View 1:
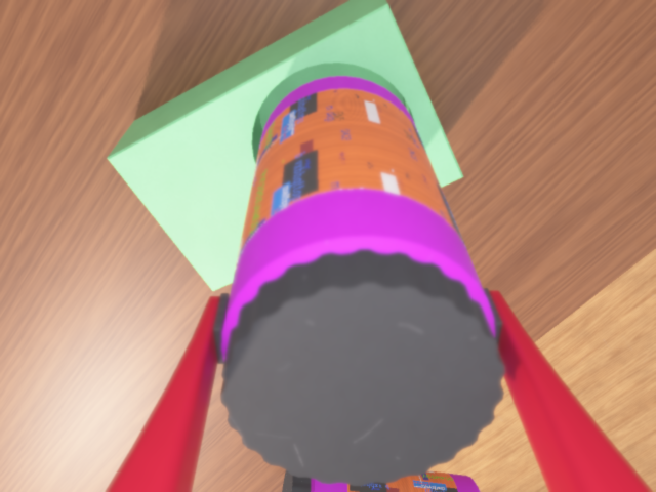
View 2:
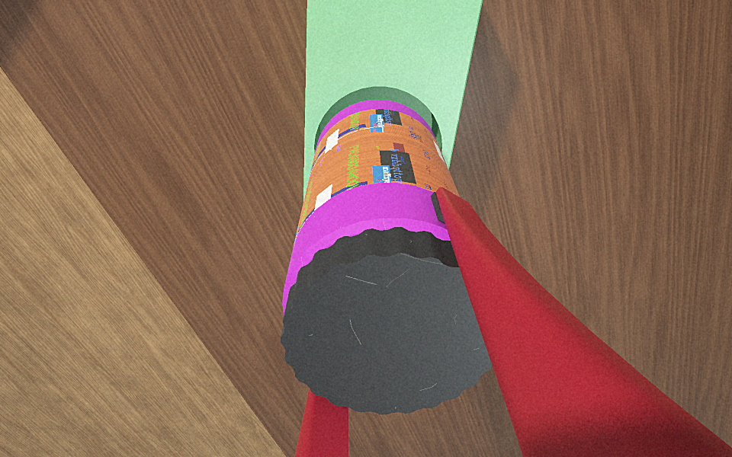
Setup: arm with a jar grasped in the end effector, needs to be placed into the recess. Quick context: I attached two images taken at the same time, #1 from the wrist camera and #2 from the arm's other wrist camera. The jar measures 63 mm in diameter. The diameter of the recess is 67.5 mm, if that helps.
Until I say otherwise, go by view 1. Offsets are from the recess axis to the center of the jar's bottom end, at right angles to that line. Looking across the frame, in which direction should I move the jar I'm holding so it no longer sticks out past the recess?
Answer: To the left.
